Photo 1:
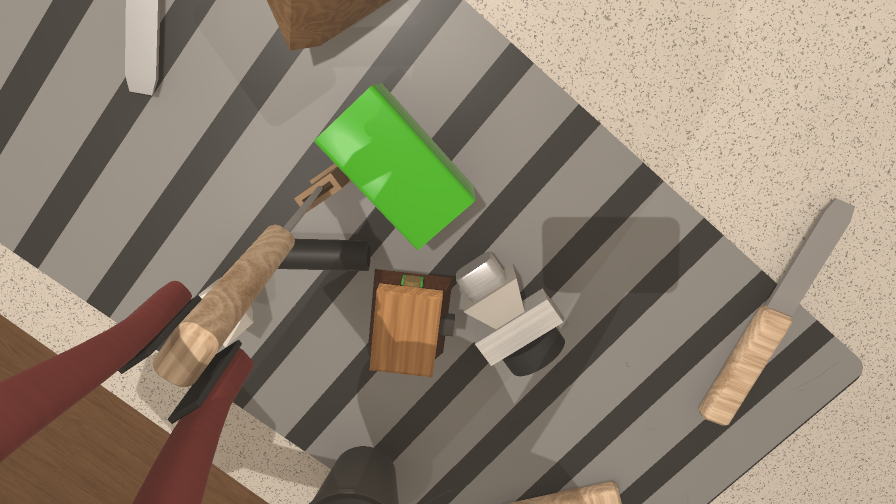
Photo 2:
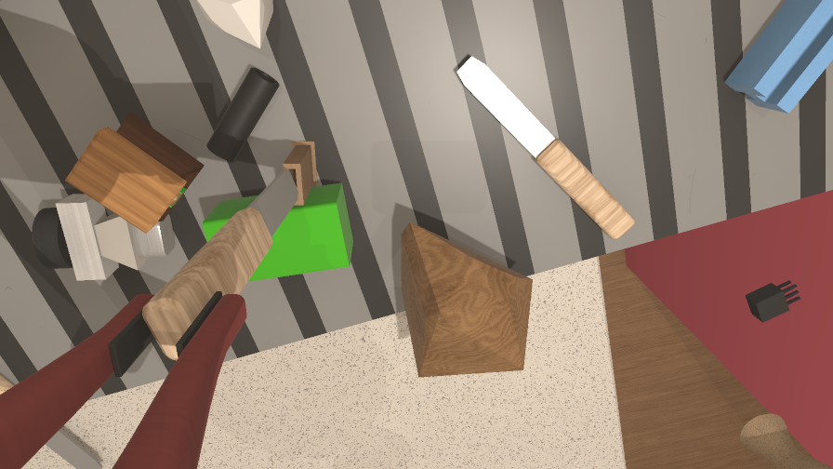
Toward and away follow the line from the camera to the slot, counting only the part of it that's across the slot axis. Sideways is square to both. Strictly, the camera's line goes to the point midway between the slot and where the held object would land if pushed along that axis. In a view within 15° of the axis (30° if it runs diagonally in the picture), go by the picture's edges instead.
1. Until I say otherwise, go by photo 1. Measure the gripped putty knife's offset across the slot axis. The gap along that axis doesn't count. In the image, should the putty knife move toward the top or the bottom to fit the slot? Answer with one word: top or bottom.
top
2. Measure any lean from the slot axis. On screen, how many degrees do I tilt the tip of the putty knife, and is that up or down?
3°, down
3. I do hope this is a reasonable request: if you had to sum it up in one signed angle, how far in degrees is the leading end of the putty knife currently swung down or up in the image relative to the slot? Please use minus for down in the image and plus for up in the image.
+3°
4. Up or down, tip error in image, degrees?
Up 3°
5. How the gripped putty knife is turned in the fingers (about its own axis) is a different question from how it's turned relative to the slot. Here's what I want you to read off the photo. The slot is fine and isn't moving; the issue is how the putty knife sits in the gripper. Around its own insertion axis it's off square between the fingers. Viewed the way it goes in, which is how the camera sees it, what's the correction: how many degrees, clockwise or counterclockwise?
19 degrees clockwise
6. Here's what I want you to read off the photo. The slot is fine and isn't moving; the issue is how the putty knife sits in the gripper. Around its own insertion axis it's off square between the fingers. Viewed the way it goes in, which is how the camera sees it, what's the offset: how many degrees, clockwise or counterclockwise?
19 degrees counterclockwise
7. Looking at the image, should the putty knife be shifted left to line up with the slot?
No
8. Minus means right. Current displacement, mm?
1 mm
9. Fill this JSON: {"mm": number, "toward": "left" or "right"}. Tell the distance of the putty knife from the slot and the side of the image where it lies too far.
{"mm": 1, "toward": "left"}
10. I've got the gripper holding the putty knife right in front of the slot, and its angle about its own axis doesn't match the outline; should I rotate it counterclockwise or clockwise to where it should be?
Rotate it 19° clockwise.
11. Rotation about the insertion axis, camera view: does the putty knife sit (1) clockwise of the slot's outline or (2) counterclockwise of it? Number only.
2
